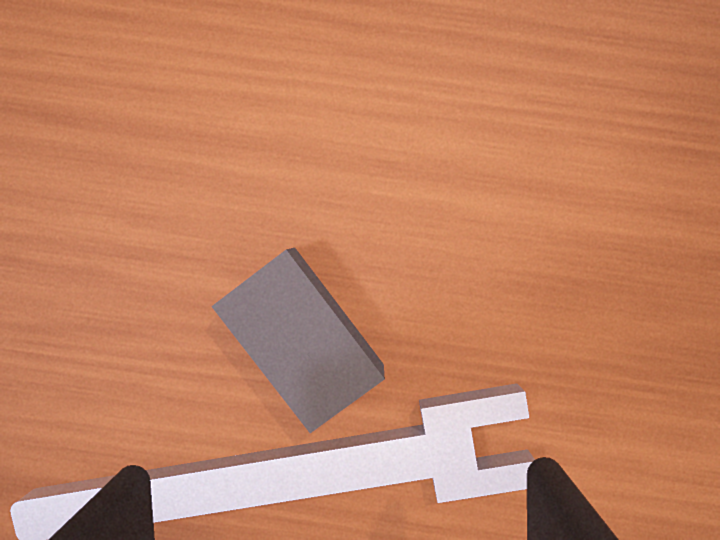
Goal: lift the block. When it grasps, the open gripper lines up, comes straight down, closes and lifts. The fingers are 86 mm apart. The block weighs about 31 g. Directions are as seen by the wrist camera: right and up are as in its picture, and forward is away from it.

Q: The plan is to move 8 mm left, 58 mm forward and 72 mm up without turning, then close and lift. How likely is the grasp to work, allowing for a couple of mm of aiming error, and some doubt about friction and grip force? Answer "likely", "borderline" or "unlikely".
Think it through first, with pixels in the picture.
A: Open fingertips: [201, 227] and [446, 219]
Their height above the table: 12 mm
Way in: clear.
The fingers overlap it by 7 mm from their tips.
They only catch its edge, so the first finger pushes it aside.
Answer: unlikely

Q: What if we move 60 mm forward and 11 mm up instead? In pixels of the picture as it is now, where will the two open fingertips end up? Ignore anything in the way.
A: [224, 398] and [468, 393]

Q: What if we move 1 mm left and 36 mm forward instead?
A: [199, 454] and [481, 448]

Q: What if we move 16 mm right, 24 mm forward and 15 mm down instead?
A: [247, 521] and [555, 516]

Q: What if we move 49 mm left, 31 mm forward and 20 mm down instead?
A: [33, 528] and [322, 524]

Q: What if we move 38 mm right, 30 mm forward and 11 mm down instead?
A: [326, 499] and [621, 494]

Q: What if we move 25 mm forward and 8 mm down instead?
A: [191, 497] and [495, 492]
